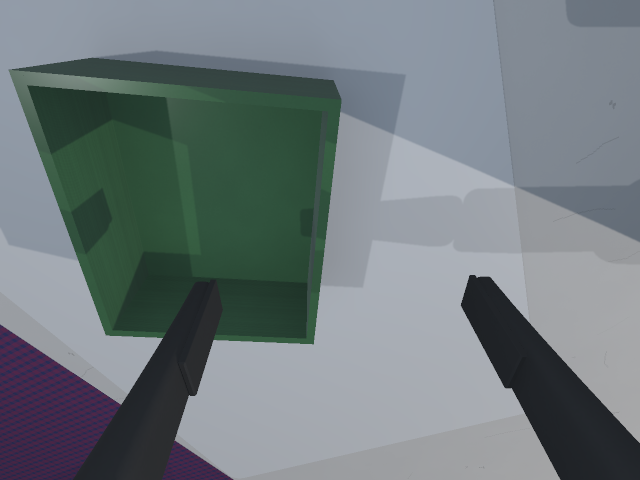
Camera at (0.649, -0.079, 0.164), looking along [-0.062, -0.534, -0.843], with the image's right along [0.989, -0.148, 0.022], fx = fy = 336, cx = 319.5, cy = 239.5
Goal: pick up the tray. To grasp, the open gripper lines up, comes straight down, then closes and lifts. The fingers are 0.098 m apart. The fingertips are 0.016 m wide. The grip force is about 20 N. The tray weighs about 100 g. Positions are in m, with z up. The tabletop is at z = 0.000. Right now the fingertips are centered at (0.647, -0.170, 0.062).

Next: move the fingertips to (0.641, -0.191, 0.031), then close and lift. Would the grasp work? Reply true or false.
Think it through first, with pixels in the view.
Open fingertips: (234, 286) and (425, 282)
Their height above the table: 0.031 m
Way in: clear.
The fingers overlap it by 0.016 m from their tips.
Width at the pads: 0.004 m
Once gripped, the pads press on it head-on.
Weight: about 100 g
Center of mass: (216, 208), 0.059 m horizontally from the middle of where it's gripped
The pads can hold that.
Answer: true
